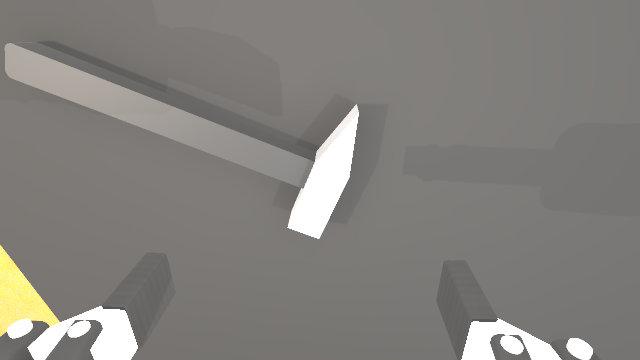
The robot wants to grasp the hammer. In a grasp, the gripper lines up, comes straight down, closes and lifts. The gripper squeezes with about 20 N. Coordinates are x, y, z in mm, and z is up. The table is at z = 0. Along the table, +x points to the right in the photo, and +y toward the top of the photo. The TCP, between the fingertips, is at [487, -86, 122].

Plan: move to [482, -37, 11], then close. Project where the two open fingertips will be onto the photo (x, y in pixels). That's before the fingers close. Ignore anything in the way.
[234, 78] and [389, 78]

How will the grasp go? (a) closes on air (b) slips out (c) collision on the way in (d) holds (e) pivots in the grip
a

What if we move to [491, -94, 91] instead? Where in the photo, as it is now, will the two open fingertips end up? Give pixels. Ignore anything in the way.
[215, 239] and [424, 244]

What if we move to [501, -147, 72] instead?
[257, 300] and [421, 305]

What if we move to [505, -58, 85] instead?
[243, 158] and [469, 160]

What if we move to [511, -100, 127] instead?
[240, 316] and [507, 325]

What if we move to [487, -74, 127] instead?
[156, 253] and [450, 261]
